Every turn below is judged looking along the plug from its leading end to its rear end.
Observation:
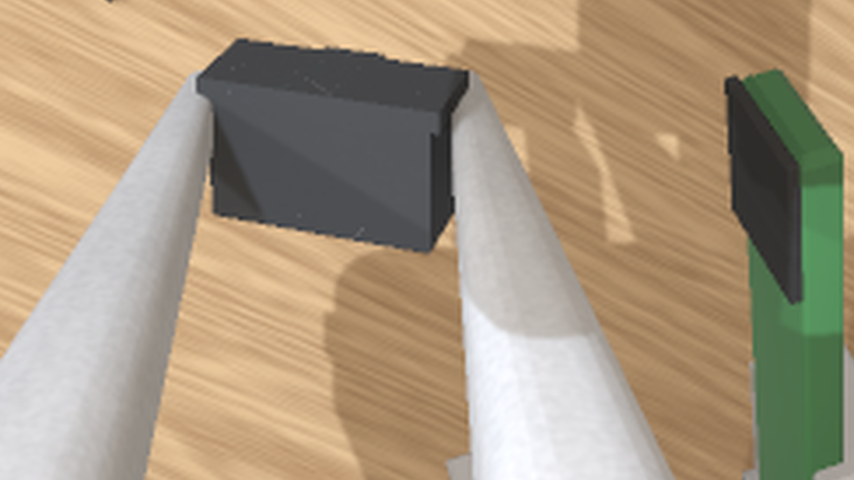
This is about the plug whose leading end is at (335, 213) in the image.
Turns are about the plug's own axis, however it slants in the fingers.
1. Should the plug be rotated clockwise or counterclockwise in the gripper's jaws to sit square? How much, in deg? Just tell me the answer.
clockwise, 19°

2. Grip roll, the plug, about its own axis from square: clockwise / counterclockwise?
counterclockwise
